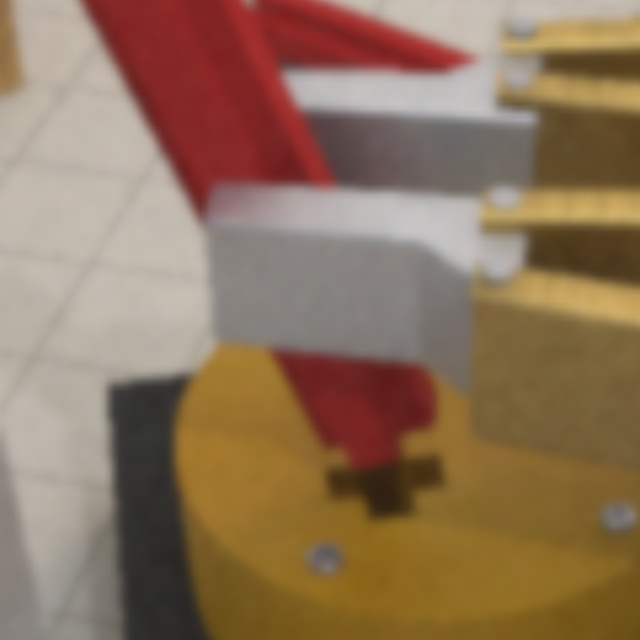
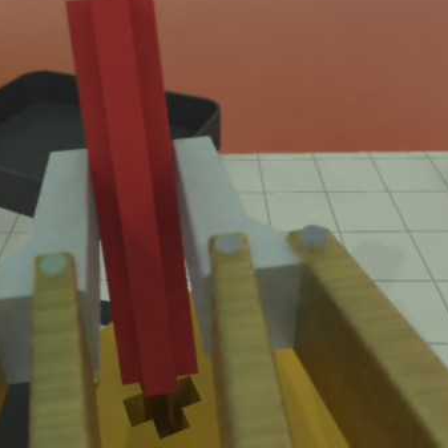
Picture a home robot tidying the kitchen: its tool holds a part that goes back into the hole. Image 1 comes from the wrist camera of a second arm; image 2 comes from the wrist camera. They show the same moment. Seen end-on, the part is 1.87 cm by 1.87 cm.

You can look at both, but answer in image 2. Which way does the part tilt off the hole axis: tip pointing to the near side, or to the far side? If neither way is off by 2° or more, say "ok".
near side

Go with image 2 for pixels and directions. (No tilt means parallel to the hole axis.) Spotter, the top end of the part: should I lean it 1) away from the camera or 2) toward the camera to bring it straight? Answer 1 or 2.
2

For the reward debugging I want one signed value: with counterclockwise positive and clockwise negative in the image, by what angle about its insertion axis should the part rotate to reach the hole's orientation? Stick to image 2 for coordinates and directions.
15°

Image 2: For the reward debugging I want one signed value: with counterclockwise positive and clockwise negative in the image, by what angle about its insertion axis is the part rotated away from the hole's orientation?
-15°

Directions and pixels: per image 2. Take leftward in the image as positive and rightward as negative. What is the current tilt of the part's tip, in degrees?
-3°

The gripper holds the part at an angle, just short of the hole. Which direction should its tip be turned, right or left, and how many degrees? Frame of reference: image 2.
Left, 3 degrees
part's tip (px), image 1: (381, 422)
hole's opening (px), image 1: (385, 477)
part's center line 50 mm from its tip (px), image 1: (256, 182)
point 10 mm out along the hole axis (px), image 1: (382, 432)
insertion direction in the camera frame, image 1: [0.01, 0.77, 0.63]
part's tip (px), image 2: (159, 369)
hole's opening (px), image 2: (161, 400)
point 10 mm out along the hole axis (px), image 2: (159, 375)
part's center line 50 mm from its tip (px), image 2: (133, 177)
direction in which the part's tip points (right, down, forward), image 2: [0.12, 0.98, 0.18]
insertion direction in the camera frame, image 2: [0.05, 0.87, 0.49]
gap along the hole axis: 12.0 mm
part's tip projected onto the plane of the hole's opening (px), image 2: (161, 400)
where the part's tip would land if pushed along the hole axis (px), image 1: (384, 477)

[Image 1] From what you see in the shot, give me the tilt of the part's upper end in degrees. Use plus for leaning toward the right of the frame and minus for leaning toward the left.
-19°

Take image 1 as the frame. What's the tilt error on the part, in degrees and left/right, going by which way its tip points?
19° right
